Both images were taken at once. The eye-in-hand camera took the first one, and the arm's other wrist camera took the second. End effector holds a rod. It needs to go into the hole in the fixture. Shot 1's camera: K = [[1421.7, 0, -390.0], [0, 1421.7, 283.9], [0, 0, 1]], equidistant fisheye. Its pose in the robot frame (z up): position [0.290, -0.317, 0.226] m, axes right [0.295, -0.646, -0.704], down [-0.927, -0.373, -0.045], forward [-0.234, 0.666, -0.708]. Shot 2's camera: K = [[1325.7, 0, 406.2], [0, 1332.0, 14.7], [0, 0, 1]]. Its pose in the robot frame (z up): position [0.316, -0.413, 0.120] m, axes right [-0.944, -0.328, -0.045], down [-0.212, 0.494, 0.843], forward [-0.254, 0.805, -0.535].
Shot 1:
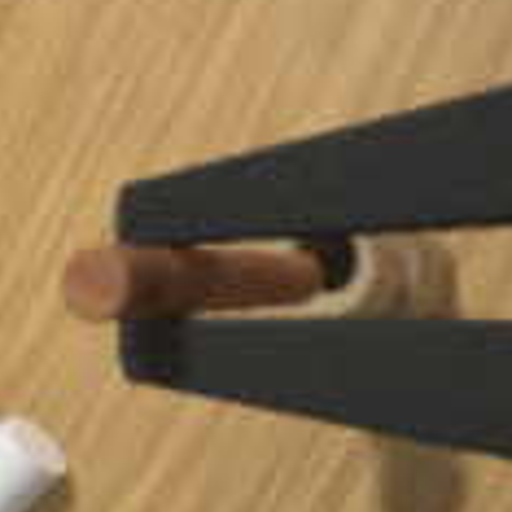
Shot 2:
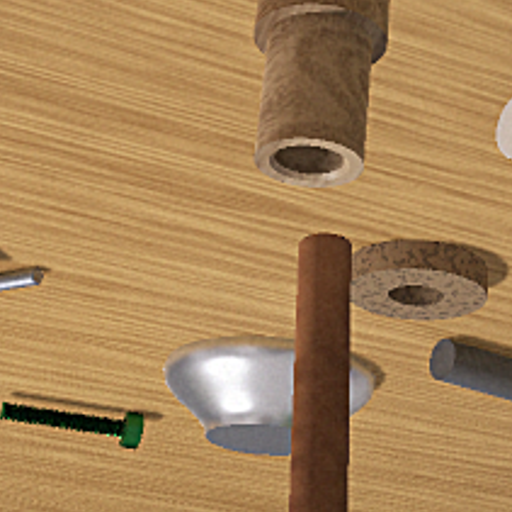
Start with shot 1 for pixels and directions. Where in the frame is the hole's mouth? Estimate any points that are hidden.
(324, 260)

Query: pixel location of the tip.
(297, 278)

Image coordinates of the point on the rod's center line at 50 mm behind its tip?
(139, 282)

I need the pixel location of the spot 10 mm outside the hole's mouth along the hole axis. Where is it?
(302, 255)

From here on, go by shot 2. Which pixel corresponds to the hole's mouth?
(308, 163)

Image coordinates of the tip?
(325, 242)

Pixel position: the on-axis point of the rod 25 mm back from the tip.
(319, 451)

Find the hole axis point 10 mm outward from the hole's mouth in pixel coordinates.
(302, 237)

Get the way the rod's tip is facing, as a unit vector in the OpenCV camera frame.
[-0.01, -0.84, 0.54]

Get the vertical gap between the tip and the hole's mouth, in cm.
1.04 cm

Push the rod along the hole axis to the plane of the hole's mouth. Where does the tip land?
(331, 165)

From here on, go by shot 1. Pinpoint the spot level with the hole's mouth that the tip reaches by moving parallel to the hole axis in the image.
(321, 282)

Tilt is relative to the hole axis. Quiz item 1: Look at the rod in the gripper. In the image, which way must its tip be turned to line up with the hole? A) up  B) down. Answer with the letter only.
B

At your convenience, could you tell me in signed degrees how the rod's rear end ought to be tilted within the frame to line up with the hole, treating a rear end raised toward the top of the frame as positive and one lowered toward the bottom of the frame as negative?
+3.1°

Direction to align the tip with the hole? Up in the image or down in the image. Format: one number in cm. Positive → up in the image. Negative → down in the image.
0.29

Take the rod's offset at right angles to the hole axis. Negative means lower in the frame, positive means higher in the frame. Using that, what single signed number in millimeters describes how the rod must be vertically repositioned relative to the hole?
+2.9 mm

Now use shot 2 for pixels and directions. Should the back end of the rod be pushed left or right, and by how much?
Left, 3.1°

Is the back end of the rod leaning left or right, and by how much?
Right, 3.1°
